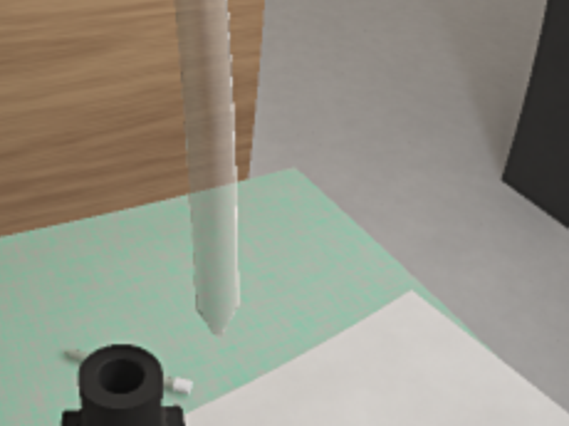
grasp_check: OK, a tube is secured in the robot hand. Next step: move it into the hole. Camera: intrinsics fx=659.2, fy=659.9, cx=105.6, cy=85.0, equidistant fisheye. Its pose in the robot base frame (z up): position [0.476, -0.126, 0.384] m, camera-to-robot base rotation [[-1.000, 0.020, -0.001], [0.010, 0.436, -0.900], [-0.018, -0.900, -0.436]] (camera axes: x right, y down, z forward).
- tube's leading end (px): x=217, y=332
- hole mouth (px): x=120, y=375
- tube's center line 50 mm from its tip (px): x=207, y=98
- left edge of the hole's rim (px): x=97, y=373
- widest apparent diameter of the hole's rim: 46 px
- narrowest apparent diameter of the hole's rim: 35 px
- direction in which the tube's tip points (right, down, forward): [0.11, 0.93, 0.34]
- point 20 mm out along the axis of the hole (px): x=117, y=304
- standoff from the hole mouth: 5.1 mm
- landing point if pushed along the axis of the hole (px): x=216, y=349

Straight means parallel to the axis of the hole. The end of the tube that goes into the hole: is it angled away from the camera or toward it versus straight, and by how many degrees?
Toward the camera, 5°

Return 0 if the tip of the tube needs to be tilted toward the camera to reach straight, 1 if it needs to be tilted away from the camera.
1

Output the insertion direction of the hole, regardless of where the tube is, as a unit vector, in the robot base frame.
[-0.02, 0.00, -1.00]

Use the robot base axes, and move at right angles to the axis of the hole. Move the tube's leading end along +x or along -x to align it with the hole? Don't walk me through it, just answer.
+x

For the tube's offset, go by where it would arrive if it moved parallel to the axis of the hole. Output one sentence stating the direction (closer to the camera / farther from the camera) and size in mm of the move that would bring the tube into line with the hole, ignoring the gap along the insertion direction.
Move it 7.4 mm closer to the camera.

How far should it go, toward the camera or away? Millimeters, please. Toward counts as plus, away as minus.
+7.4 mm

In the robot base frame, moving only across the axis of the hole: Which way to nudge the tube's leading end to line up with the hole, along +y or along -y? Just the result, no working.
+y

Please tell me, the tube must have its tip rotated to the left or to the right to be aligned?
To the left.

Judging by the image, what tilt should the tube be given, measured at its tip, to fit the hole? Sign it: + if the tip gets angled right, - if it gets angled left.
-5°

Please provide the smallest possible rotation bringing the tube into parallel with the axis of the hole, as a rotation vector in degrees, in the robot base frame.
[-6, -4, 0]
